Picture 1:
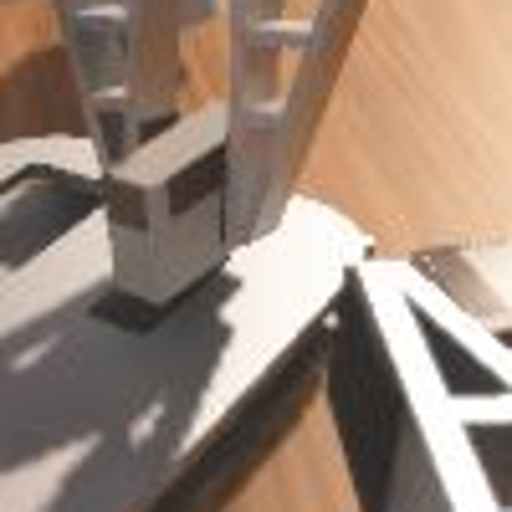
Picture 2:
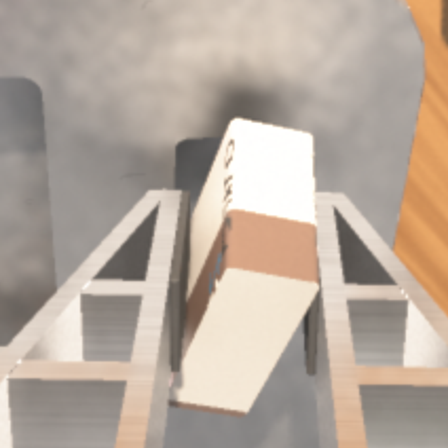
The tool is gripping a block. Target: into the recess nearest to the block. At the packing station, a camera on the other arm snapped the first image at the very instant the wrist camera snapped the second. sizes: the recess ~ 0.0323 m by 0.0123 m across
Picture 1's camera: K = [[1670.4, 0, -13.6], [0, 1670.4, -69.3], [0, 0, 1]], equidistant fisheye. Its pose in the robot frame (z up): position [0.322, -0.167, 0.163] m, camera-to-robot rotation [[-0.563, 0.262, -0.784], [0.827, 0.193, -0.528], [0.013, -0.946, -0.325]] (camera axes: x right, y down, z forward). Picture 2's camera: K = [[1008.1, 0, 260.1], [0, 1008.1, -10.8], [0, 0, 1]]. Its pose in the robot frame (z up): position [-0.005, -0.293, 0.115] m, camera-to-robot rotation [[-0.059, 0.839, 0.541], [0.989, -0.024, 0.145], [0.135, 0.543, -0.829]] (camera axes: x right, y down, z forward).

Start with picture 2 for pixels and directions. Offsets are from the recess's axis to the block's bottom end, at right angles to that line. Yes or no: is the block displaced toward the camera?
Yes

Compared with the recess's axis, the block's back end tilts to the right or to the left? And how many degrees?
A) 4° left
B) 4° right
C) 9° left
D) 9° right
C

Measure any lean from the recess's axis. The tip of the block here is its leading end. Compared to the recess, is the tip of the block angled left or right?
Right.

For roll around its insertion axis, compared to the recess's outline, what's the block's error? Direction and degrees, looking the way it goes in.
Clockwise 13°

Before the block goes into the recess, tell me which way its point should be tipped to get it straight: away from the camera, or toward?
Away

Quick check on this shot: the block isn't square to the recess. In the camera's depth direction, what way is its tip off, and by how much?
Toward the camera, 6°

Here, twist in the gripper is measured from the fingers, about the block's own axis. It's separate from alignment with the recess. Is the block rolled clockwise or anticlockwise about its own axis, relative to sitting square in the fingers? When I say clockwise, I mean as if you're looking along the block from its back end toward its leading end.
clockwise
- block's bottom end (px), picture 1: (195, 253)
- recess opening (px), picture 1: (161, 284)
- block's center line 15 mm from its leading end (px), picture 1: (186, 179)
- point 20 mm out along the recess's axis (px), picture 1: (168, 181)
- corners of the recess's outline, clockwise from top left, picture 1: (82, 314), (174, 236), (235, 255), (146, 336)
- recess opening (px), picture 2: (217, 223)
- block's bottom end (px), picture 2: (240, 201)
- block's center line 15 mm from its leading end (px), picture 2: (237, 298)
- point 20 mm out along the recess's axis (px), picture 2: (233, 341)
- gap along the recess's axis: 3.3 mm
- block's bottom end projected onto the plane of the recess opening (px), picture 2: (237, 183)
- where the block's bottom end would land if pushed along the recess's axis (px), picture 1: (194, 269)
